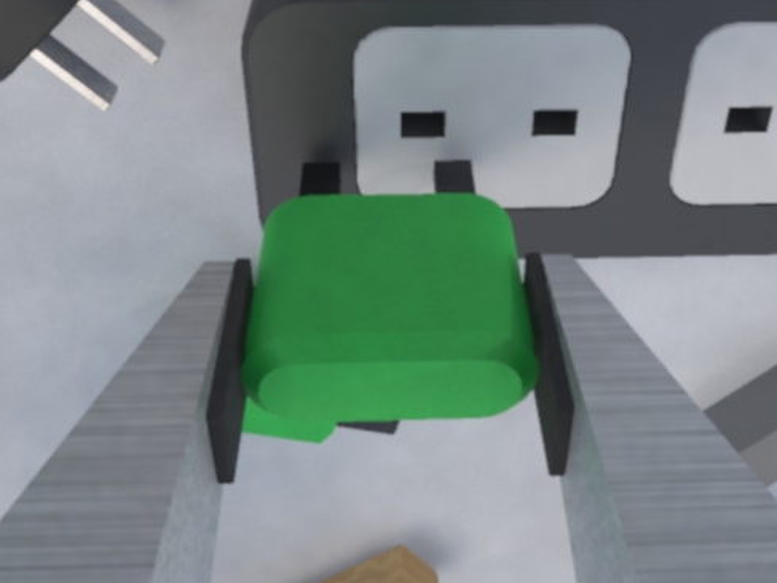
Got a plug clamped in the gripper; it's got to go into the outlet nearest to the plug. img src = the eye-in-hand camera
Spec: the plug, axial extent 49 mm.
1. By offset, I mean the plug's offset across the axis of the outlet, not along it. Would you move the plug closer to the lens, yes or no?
Yes
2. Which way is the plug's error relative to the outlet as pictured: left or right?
Left
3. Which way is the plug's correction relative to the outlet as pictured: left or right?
Right
